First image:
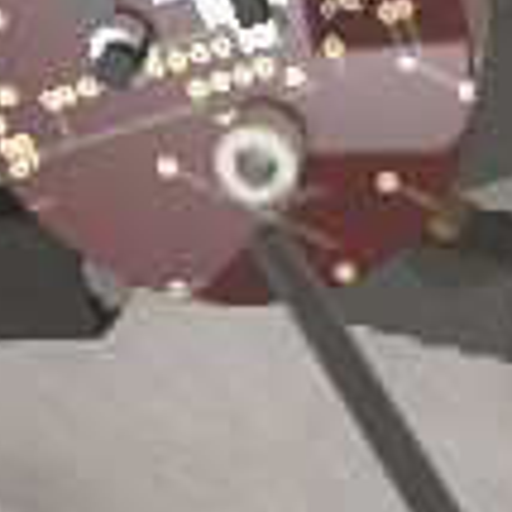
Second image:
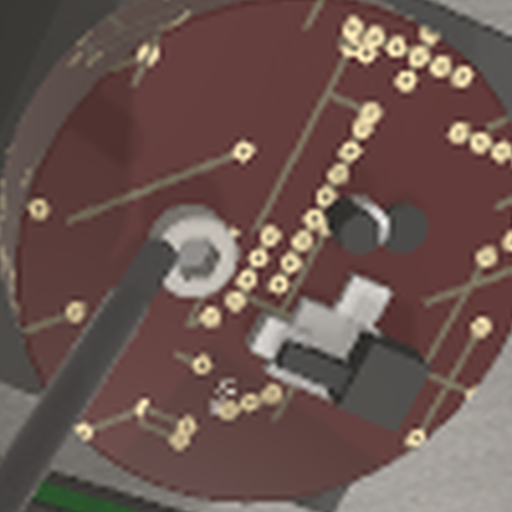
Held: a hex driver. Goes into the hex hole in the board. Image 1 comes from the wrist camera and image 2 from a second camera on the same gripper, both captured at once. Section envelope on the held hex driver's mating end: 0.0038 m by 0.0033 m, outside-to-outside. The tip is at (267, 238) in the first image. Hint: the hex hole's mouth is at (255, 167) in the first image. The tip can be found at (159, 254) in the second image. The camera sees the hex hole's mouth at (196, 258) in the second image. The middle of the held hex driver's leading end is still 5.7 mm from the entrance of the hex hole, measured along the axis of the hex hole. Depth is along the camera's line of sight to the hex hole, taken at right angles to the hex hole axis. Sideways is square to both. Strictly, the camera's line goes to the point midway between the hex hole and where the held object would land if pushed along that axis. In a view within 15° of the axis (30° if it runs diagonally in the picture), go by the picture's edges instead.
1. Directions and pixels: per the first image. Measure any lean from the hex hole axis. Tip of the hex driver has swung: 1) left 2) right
1
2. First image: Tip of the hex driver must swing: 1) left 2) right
2
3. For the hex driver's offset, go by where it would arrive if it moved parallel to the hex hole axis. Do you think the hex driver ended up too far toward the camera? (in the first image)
No
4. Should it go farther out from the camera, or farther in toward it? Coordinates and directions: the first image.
Farther in toward the camera, 3.5 mm.
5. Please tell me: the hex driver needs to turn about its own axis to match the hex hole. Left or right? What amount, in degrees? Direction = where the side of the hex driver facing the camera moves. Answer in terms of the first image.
Hard to tell from this view: probably between 6 deg left and 24 deg right. I'd look again from closer, or from another side.
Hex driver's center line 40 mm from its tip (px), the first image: (424, 493)
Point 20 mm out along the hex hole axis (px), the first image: (219, 255)
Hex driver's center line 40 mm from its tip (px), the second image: (12, 482)
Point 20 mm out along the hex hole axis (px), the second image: (236, 316)
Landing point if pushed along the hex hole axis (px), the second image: (150, 239)
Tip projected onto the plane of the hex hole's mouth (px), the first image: (276, 213)
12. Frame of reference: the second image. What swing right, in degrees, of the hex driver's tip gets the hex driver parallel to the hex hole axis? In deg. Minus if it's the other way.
-23
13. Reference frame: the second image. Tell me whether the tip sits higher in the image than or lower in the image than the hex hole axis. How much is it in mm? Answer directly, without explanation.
Higher, 1.8 mm
